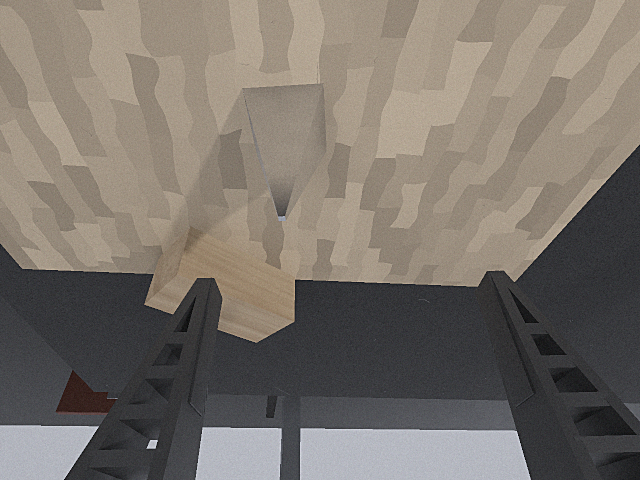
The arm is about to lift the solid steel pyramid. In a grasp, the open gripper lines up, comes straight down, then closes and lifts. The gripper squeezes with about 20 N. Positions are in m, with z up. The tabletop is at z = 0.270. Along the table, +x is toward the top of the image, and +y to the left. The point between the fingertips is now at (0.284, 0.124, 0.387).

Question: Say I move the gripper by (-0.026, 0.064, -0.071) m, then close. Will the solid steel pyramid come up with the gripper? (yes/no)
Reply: no
